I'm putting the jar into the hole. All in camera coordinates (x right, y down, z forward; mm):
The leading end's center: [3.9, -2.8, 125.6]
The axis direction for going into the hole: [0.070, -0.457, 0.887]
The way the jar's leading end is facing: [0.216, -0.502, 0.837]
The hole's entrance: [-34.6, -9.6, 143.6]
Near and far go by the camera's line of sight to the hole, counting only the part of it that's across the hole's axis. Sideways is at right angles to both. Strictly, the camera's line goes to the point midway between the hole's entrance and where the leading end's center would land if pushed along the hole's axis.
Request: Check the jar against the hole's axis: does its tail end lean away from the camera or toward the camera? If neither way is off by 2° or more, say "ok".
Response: away
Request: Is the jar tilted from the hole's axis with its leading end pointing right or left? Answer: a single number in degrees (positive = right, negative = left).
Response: 6
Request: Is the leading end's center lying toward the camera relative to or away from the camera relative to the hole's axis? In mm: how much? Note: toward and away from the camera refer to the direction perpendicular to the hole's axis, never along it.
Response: toward, 17.6 mm
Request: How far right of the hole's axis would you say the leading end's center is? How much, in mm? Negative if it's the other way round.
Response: 35.7
